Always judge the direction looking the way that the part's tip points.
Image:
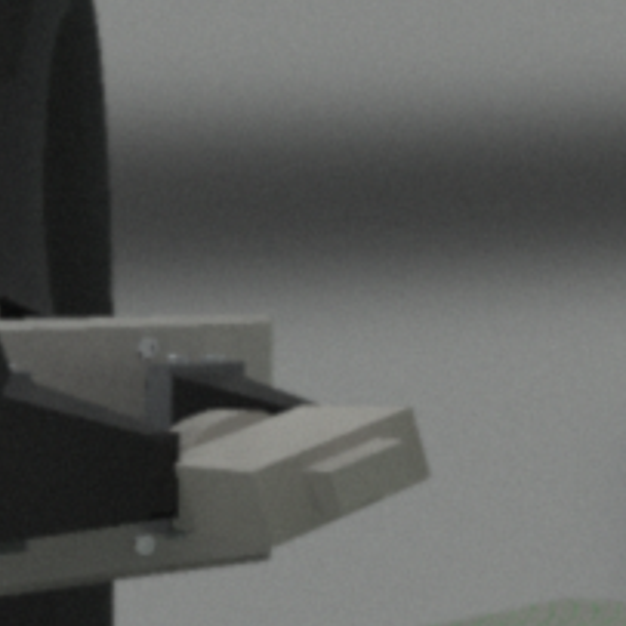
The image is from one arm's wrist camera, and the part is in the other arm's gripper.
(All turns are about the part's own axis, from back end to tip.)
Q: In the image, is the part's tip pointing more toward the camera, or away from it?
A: Toward
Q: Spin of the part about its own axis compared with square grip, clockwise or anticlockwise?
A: Clockwise
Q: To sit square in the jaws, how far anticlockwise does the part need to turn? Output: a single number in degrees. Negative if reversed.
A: 17
